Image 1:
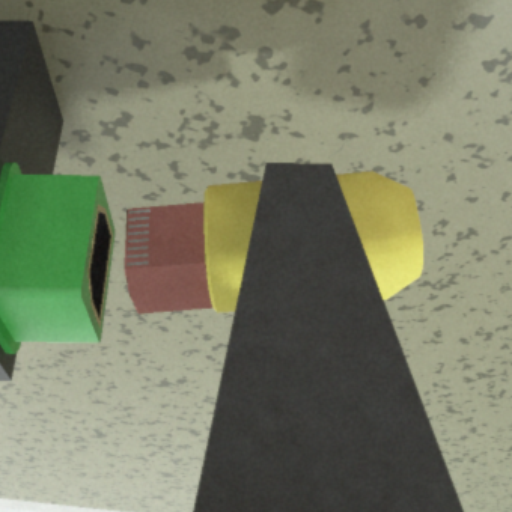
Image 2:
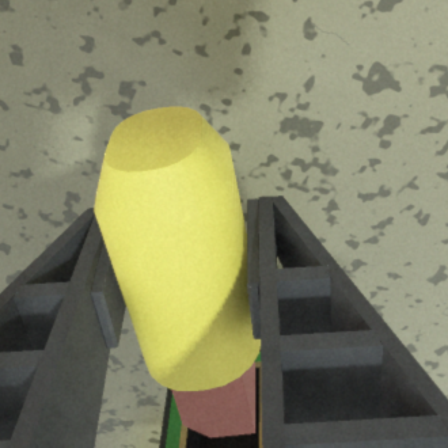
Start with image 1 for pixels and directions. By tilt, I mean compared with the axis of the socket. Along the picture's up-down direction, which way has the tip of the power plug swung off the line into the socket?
Downward
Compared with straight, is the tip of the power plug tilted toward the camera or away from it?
The tip is tilted 2° away from the camera.
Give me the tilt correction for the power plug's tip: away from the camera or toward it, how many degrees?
Toward the camera, 2°
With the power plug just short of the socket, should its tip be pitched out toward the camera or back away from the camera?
Out toward the camera
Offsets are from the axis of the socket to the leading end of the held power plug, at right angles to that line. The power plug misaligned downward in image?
No
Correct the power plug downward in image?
Yes
